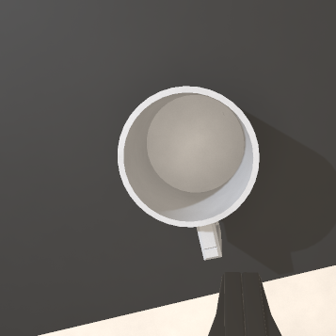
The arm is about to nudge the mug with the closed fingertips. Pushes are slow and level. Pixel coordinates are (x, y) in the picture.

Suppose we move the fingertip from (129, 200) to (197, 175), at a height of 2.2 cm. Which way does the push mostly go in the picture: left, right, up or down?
right

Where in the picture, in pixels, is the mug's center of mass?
(194, 157)

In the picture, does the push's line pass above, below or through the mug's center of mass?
Below it

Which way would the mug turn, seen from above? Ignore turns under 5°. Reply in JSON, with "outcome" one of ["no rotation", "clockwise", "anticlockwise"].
{"outcome": "anticlockwise"}
